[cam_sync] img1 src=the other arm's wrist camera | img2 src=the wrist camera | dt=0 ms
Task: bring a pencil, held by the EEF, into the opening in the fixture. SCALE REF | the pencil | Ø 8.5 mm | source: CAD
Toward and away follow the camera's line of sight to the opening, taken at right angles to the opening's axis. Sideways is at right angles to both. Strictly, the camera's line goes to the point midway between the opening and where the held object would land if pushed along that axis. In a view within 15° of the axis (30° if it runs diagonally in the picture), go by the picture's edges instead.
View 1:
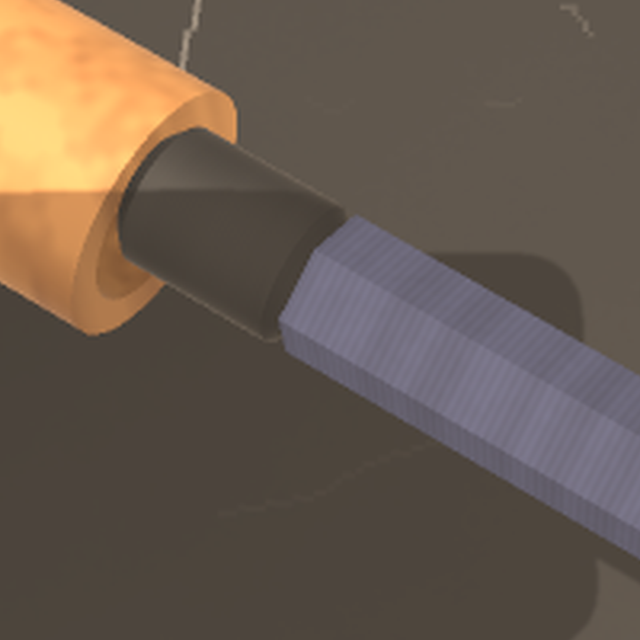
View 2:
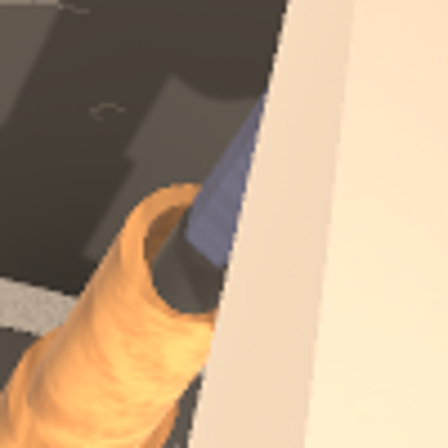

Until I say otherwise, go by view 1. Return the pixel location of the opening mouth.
(156, 213)
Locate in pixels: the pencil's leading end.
(152, 185)
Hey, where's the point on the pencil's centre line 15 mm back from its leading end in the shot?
(378, 316)
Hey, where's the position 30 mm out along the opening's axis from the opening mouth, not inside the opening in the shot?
(609, 476)
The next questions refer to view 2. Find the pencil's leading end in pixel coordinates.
(189, 280)
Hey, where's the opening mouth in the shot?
(196, 251)
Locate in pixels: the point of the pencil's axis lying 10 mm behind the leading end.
(220, 234)
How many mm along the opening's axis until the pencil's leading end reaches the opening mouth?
0.1 mm
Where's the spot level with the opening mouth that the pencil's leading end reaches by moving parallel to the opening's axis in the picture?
(188, 280)
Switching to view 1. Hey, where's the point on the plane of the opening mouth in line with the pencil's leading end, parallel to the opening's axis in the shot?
(149, 184)
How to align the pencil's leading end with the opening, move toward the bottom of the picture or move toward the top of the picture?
Down
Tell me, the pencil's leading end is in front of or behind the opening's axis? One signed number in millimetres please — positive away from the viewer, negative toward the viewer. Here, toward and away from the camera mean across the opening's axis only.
-3.2
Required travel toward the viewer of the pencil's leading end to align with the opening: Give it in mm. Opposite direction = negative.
-3.2
